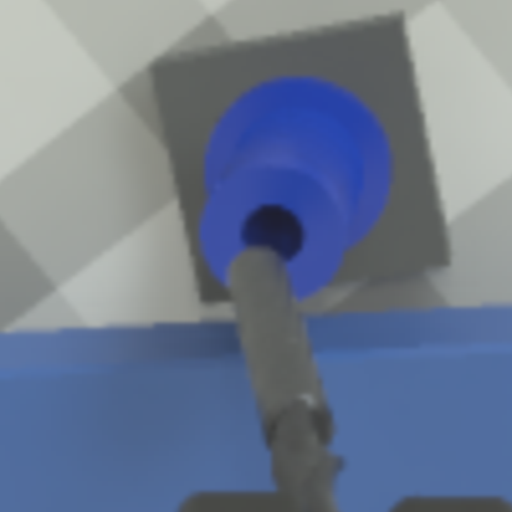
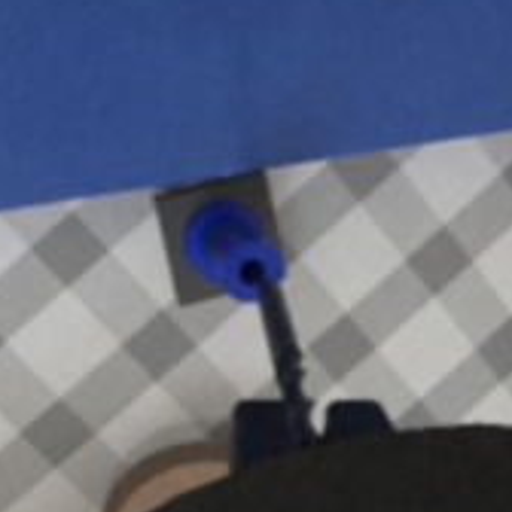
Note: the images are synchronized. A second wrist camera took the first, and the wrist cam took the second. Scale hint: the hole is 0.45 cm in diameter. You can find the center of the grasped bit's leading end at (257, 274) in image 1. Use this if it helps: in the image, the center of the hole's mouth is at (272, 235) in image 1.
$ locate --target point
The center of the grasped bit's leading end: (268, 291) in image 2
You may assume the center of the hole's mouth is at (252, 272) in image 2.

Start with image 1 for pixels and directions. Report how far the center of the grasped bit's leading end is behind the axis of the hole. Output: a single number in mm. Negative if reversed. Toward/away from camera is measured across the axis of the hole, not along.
-0.1
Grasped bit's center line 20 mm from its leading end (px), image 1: (283, 371)
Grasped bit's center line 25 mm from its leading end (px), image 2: (283, 344)
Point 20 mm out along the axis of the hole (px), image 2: (286, 310)
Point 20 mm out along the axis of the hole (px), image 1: (240, 318)
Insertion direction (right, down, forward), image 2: [-0.16, -0.24, 0.96]
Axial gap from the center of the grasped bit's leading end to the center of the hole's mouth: 10.1 mm
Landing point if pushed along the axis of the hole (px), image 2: (252, 272)
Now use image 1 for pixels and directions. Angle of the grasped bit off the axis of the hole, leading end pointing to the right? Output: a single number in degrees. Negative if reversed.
-10
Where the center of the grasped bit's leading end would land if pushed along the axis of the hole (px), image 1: (272, 234)
